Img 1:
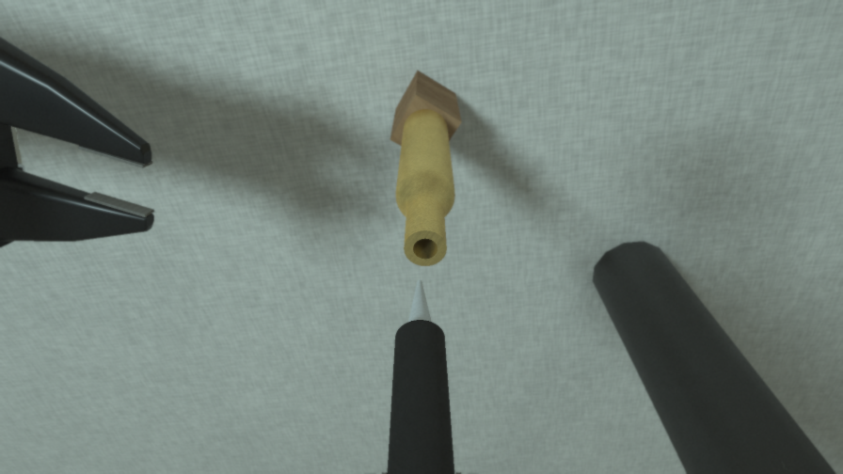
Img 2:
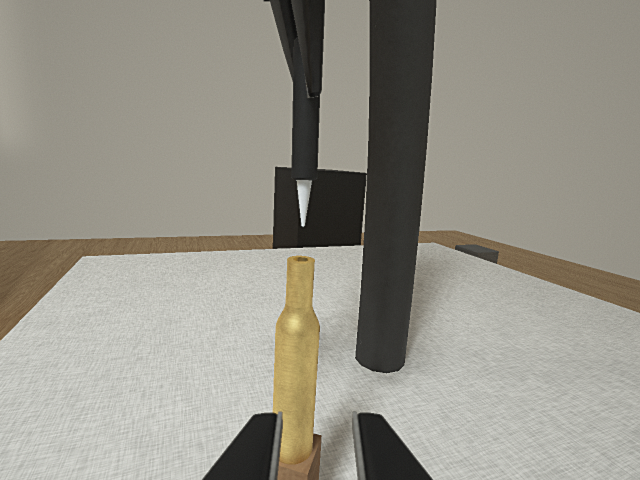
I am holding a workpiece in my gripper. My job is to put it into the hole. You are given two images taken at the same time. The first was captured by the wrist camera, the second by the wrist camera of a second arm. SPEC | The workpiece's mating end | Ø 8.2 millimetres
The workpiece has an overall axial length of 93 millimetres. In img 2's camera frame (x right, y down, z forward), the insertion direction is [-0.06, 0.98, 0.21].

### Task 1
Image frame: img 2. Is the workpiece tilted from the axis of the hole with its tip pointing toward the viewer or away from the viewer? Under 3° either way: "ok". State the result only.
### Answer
ok
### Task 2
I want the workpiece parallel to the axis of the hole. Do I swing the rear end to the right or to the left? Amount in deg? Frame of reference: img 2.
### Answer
1.3° right
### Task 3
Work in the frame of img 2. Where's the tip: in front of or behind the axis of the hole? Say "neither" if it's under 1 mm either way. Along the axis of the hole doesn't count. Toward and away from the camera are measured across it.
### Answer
In front
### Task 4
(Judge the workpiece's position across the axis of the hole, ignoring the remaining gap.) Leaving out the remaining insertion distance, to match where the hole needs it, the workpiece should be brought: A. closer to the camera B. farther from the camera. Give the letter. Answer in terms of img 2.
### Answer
B
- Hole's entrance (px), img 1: (425, 248)
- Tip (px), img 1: (419, 281)
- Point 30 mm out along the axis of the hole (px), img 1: (425, 303)
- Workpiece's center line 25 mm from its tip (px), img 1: (420, 336)
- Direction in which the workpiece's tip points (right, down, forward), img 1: [-0.01, -0.52, 0.85]
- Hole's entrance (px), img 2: (301, 259)
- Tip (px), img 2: (303, 226)
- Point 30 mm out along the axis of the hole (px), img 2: (303, 206)
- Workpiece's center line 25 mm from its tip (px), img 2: (304, 179)
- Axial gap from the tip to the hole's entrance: 19 mm
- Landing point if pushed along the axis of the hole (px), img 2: (301, 260)
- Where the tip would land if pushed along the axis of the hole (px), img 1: (420, 248)
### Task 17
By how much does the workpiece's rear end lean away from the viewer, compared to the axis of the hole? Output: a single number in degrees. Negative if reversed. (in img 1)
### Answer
-1.1
